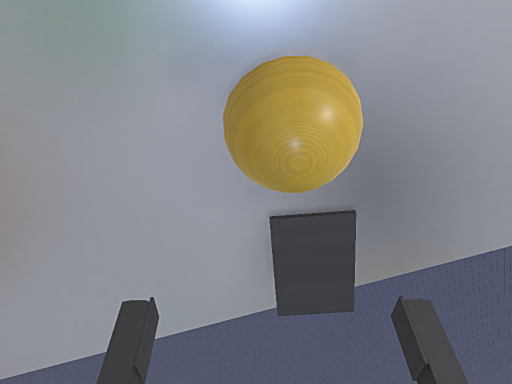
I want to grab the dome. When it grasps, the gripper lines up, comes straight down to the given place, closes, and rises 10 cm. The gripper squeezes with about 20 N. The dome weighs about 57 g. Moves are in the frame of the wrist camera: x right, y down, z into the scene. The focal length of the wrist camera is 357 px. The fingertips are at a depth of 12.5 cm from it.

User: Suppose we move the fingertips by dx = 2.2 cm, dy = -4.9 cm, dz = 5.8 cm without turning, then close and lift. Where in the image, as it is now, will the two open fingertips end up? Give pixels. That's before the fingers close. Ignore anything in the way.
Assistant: (232, 172) and (394, 173)

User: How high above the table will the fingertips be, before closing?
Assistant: 2.0 cm

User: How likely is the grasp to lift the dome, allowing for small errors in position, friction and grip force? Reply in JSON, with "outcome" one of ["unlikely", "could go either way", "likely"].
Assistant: {"outcome": "unlikely"}

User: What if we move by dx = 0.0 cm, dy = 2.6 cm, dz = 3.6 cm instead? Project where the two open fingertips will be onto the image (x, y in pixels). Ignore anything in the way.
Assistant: (179, 339) and (363, 338)

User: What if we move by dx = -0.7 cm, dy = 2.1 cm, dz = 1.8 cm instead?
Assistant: (153, 344) and (360, 343)

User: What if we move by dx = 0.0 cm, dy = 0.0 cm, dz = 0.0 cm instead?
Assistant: (157, 306) and (394, 305)

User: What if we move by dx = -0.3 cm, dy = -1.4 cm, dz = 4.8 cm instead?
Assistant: (178, 246) and (350, 246)
